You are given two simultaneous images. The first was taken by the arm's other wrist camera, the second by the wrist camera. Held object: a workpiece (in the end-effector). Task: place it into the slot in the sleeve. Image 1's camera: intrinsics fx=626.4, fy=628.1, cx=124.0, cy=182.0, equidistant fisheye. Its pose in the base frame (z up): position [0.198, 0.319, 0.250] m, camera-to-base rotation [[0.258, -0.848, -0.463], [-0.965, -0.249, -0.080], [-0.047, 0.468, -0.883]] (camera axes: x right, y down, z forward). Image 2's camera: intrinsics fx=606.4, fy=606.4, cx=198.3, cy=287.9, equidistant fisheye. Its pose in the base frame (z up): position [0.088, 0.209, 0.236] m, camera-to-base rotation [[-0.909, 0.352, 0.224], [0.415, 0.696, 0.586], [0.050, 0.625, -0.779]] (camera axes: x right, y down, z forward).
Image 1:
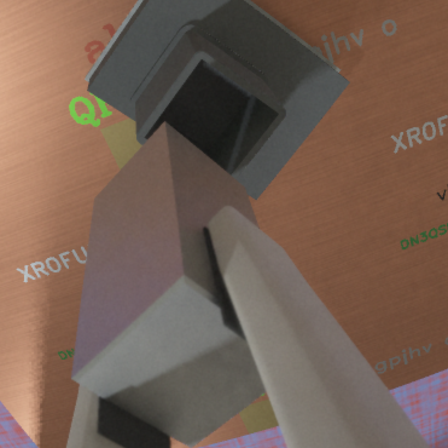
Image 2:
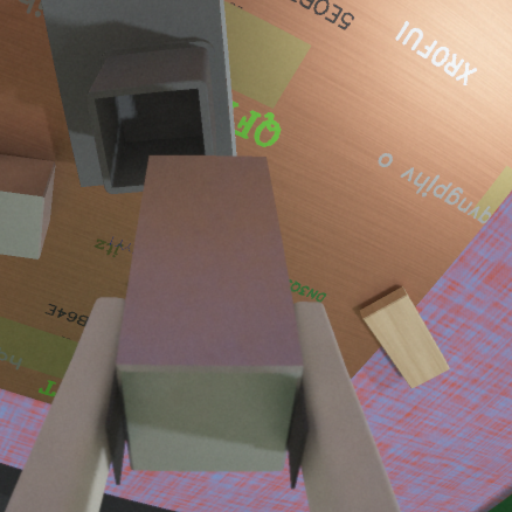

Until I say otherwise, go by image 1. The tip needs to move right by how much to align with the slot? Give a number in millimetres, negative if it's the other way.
+17.7
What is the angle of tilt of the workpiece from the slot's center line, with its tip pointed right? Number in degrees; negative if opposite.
+1
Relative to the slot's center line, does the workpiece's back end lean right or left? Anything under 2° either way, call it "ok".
ok
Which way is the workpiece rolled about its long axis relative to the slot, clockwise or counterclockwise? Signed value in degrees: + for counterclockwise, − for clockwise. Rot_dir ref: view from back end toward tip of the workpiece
-6
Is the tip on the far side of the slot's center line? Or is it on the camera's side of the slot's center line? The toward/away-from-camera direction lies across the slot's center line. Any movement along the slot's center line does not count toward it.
far side
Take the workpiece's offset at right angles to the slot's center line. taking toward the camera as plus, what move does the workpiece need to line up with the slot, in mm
+5.4 mm
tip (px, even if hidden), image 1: [169, 191]
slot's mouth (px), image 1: [212, 125]
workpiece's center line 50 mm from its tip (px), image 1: [180, 292]
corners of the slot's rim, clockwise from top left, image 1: [201, 58], [279, 113], [221, 187], [144, 137]
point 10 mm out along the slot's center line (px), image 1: [216, 135]
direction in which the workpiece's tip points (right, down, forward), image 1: [0.02, -0.42, 0.91]
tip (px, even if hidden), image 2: [207, 204]
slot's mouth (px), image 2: [152, 140]
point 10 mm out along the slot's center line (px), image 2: [149, 154]
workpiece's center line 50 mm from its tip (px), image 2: [207, 327]
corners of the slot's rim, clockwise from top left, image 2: [94, 98], [198, 88], [208, 180], [111, 187]
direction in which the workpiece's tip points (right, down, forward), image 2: [0.01, -0.63, 0.78]
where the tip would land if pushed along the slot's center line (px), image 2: [208, 156]
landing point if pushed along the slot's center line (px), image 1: [164, 153]
